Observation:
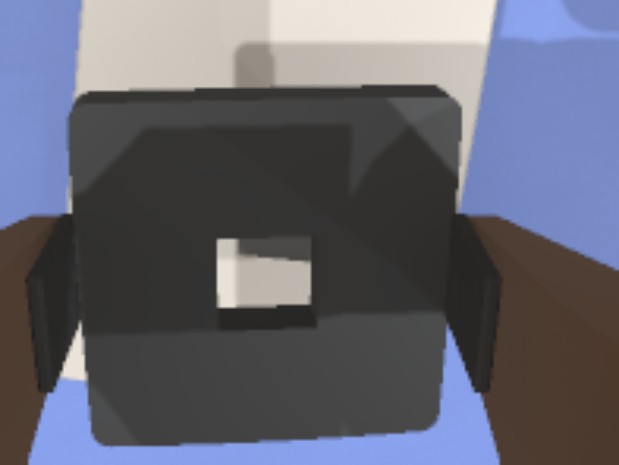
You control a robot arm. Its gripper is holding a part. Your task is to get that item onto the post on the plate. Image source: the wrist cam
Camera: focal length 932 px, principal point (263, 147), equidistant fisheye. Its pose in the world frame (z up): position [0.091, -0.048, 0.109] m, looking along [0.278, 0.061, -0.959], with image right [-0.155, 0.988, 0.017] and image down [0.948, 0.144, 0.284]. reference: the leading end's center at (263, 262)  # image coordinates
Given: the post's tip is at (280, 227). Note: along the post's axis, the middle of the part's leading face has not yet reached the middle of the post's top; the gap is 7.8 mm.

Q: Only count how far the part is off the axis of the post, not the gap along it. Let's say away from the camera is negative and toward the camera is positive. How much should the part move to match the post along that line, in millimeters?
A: +1.4 mm
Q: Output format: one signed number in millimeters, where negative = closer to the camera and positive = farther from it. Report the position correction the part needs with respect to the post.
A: -1.4
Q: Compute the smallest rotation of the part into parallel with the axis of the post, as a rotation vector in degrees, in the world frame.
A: [4, 1, 0]
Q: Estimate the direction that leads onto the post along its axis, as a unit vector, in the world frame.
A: [0.00, 0.00, -1.00]
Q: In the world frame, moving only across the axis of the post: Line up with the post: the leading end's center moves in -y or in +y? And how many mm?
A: +y, 2.1 mm
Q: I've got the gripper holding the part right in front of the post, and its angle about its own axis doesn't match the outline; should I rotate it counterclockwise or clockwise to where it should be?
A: Rotate it 7° clockwise.
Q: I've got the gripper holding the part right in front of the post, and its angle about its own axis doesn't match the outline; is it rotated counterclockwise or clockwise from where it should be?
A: It's rotated 7° counterclockwise from where it should be.
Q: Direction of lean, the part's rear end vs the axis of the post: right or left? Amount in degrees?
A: right, 4°
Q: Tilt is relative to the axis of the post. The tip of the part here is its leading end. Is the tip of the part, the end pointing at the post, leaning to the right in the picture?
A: No
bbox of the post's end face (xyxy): [251, 200, 310, 254]
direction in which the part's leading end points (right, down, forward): [-0.09, -0.28, 0.96]
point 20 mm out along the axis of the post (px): (286, 294)
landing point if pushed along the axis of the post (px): (262, 238)
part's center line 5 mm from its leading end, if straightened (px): (264, 280)
